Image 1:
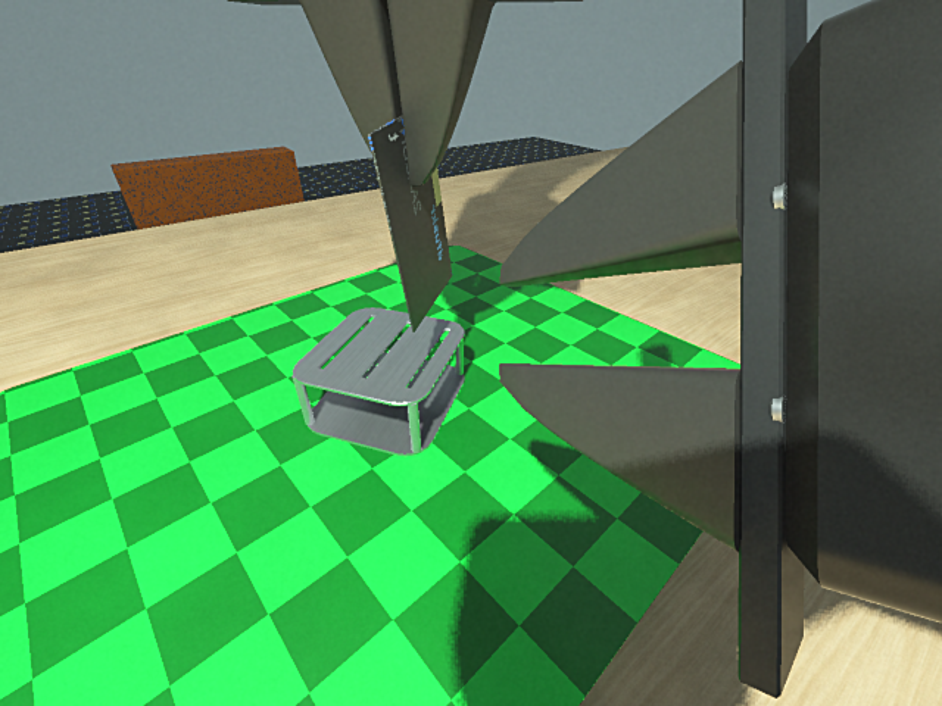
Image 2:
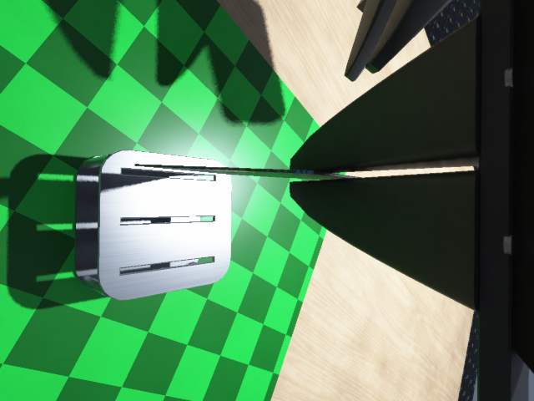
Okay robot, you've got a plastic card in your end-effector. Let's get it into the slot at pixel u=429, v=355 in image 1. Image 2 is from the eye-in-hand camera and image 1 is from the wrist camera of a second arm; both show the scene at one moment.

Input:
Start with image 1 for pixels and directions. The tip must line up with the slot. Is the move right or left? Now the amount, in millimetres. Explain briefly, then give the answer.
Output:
Tip at (434, 301), slot at (429, 355)
Gap along the axis ≈ 28.2 mm
Pushed straight in, it lands at (436, 347)
Its miss has a component of 7.1 px right
Scale that way ≈ 1.85 px/mm
Offset = 7.1 / 1.85 = 3.8 mm
So: 3.8 mm left

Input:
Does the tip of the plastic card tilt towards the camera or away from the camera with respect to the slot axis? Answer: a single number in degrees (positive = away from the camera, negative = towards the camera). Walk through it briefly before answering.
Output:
If it were straight, the plastic card would be seen about 62° from end-on
It's seen about 59° from end-on
Its tail end leans 62 - 59 = 3° towards the camera, so its tip points away from the camera
So: 3

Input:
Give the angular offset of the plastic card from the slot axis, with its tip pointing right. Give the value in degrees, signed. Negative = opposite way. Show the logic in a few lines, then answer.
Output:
Tip at (434, 301)
50 mm back along its center line: (417, 206)
If it were straight, that would be at (430, 203)
The difference has a component of 12.9 px left
At about 2.25 px/mm, that's 12.9 / 2.25 = 5.7 mm
Its tail end leans asin(5.7 / 50) = 7° that way, so its tip points right
So: 7

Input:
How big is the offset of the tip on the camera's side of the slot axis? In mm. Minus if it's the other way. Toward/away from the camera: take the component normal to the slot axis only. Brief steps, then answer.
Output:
Image 1: tip at (434, 301), slot at (429, 355)
Image 2: tip at (187, 169), slot at (173, 175)
Let g be the gap along the axis, d the offset away from image 1's camera, and s the offset to the right in image 1
s ≈ 3.9 mm
In image 1 it looks 27.4 mm out along the axis: 0.82 g + 0.58 d - 0.01 s = 27.4
In image 2 it looks 6.8 mm out along the axis: 0.5 g - 0.84 d - 0.22 s = 6.8
Solving: g = 28.1 mm, d = 7.6 mm
So: -7.6
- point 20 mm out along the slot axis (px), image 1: (427, 323)
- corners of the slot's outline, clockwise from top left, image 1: (445, 328), (449, 329), (410, 387), (405, 386)
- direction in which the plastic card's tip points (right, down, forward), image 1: [0.10, 0.77, 0.63]
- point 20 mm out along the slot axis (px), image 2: (193, 173)
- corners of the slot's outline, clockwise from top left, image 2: (122, 168), (215, 175), (215, 180), (121, 174)
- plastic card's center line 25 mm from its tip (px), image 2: (224, 171)
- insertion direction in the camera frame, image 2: [-0.71, 0.00, 0.71]
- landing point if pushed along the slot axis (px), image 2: (158, 173)

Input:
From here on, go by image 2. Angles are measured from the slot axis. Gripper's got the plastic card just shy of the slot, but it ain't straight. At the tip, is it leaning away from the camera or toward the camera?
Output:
Toward

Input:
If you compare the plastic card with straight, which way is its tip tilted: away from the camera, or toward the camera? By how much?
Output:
Toward the camera, 5 degrees

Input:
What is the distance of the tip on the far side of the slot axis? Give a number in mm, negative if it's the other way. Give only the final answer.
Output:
-8.3

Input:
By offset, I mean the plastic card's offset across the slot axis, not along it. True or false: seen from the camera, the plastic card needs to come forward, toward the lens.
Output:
False
